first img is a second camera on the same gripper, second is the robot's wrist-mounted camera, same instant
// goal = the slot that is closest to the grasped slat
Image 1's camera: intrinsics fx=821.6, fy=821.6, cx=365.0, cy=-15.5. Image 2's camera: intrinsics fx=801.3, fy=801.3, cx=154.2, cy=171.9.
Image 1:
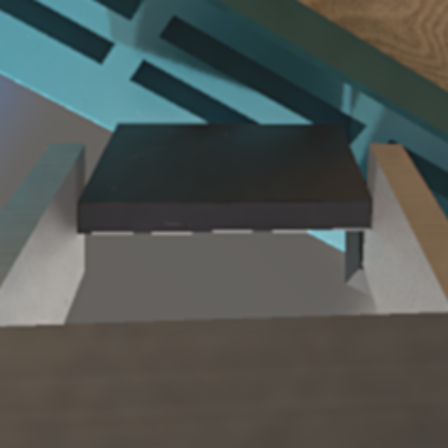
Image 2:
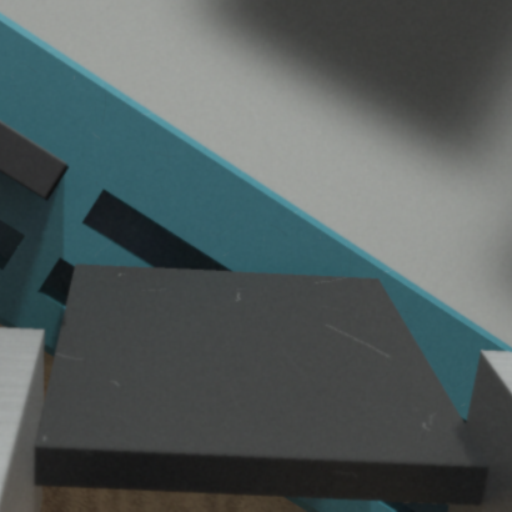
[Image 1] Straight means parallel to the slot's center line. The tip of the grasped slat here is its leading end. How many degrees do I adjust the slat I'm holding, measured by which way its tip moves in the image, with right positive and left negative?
3°
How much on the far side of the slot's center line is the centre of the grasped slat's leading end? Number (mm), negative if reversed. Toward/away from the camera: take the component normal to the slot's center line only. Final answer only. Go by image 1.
1
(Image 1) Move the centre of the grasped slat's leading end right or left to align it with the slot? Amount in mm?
0 mm
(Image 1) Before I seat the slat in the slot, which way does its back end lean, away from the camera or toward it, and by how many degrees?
Toward the camera, by 20 degrees.
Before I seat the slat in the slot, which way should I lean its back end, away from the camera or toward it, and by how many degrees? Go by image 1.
Away from the camera, by 20 degrees.
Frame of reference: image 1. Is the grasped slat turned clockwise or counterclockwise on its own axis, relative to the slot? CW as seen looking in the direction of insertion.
Counterclockwise
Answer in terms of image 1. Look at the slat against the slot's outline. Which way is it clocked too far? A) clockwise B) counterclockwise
B
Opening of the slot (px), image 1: (234, 123)
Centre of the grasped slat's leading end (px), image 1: (231, 134)
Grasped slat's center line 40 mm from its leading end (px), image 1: (229, 201)
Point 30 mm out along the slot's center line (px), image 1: (215, 211)
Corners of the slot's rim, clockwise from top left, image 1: (143, 58), (334, 164), (318, 182), (128, 80)
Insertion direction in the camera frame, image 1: [-0.02, -0.44, 0.90]
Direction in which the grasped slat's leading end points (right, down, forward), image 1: [-0.15, -0.12, 0.98]
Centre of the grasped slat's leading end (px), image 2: (225, 285)
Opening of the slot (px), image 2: (219, 286)
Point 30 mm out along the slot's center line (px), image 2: (265, 313)
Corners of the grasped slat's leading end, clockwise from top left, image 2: (75, 263), (378, 277), (373, 307), (74, 293)
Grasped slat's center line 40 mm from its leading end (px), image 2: (253, 435)
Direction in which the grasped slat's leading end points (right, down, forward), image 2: [0.00, -0.31, 0.95]
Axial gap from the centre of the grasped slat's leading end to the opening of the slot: 4 mm
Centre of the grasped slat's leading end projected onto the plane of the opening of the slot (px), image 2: (221, 283)
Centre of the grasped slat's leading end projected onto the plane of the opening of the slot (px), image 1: (233, 125)
